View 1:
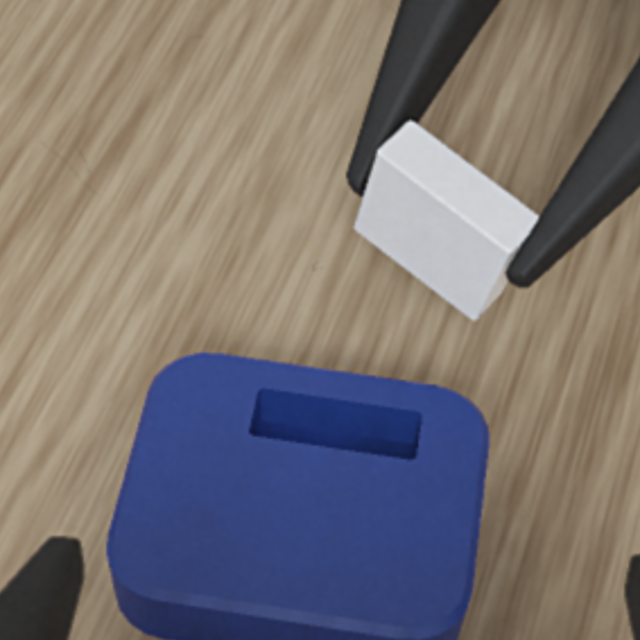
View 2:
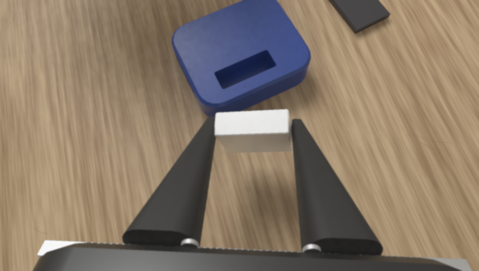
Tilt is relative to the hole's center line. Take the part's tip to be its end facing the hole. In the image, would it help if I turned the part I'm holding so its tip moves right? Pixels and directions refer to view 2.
No

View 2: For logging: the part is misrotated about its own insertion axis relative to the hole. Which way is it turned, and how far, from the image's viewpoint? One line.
clockwise 28 degrees

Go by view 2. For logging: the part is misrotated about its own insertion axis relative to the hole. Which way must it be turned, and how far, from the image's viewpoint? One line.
counterclockwise 28 degrees

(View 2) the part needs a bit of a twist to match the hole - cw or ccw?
ccw

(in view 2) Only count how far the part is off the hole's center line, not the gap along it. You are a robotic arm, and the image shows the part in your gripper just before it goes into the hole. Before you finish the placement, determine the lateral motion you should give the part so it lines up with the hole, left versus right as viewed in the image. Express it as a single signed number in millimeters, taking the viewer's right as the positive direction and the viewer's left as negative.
-7.9 mm

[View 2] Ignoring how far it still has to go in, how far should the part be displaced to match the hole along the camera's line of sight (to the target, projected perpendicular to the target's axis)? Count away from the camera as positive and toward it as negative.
+43.9 mm

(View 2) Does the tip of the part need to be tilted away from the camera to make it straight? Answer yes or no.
yes

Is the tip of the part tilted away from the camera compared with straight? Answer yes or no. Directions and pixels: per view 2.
no
